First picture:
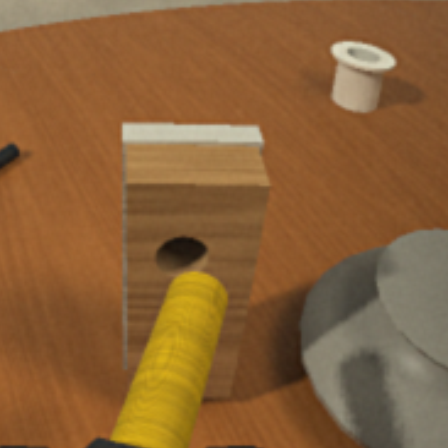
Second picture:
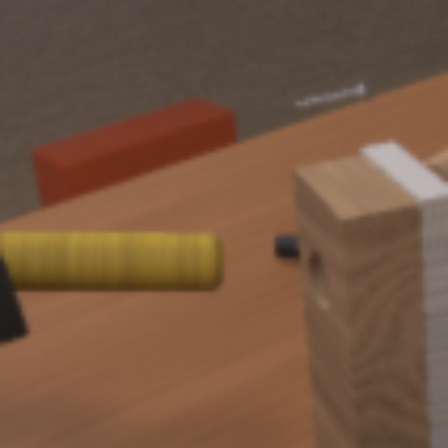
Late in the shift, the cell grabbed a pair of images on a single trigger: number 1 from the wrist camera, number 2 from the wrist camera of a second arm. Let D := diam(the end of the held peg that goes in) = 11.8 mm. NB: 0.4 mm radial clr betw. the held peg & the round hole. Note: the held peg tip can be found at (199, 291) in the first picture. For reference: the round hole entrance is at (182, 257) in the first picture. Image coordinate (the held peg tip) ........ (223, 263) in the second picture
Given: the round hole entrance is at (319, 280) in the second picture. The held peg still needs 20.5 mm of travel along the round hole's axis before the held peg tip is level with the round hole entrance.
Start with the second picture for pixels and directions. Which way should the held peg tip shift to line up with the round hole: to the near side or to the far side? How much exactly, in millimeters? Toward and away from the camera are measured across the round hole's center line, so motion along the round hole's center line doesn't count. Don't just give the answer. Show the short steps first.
The second picture: tip at (223, 263), round hole at (319, 280)
The first picture: tip at (199, 291), round hole at (182, 257)
Let g be the gap along the axis, d the offset away from the second picture's camera, and s the offset downward in the second picture
s ≈ -7.6 mm
In the second picture it looks 18.2 mm out along the axis: 0.96 g + 0.27 d = 18.2
In the first picture it looks 2.8 mm across the axis (right is positive): -0.95 d + 0.32 s = 2.8
Solving: g = 20.5 mm, d = -5.5 mm
Final answer: 5.5 mm to the far side

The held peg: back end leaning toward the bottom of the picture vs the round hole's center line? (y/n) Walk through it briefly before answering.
Tip at (223, 263)
30 mm back along its center line: (73, 262)
If it were straight, that would be at (76, 294)
The difference has a component of 32.7 px toward the top of the picture
At about 5.03 px/mm, that's 32.7 / 5.03 = 6.5 mm
Its back end leans asin(6.5 / 30) = 13° that way, so its tip points toward the bottom of the picture
Final answer: No

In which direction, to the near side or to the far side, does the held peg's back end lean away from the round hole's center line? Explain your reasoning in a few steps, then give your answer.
If it were straight, the held peg would be seen about 78° from end-on
It's seen about 91° from end-on
Its back end leans 91 - 78 = 13° to the far side, so its tip points to the near side
Final answer: Far side

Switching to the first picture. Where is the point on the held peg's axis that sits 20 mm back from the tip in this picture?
(177, 360)

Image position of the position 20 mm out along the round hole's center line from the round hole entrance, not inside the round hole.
(188, 321)

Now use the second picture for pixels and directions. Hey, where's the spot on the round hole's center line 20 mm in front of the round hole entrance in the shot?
(227, 300)

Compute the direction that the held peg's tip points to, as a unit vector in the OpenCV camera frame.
[1.00, 0.01, 0.02]

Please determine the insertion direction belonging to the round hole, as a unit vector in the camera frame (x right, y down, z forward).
[0.95, -0.21, 0.23]

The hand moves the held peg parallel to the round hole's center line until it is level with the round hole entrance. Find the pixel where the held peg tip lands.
(318, 242)

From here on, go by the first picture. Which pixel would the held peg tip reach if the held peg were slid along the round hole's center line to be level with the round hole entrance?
(192, 226)
